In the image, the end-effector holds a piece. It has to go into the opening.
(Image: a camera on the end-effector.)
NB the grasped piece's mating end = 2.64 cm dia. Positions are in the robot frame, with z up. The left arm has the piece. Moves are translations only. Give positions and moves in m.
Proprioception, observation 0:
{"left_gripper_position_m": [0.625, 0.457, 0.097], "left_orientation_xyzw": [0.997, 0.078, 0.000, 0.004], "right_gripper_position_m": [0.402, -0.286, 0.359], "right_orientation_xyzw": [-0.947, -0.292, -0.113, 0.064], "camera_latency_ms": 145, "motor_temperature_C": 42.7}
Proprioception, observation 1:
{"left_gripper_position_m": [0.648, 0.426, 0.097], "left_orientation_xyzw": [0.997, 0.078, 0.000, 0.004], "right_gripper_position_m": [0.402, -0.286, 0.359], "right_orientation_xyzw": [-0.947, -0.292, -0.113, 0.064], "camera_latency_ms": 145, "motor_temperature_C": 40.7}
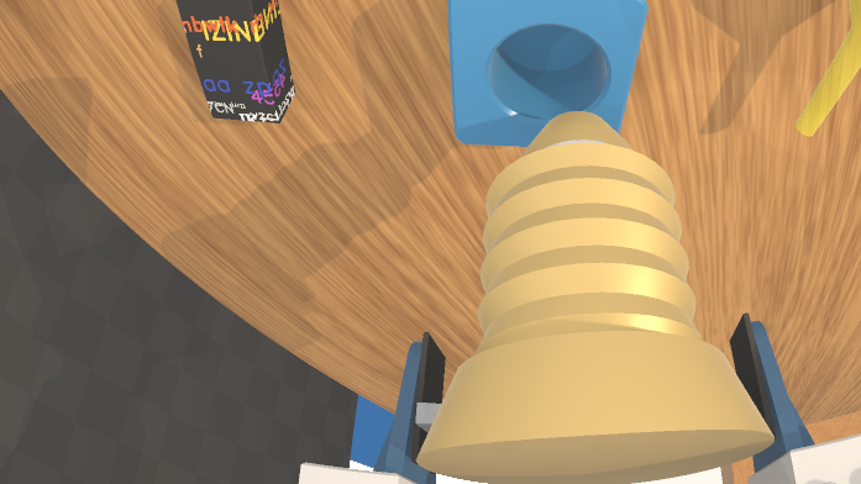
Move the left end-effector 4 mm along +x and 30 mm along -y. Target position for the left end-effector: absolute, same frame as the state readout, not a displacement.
[0.652, 0.396, 0.097]
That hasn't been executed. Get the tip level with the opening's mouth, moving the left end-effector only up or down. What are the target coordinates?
[0.648, 0.426, 0.089]
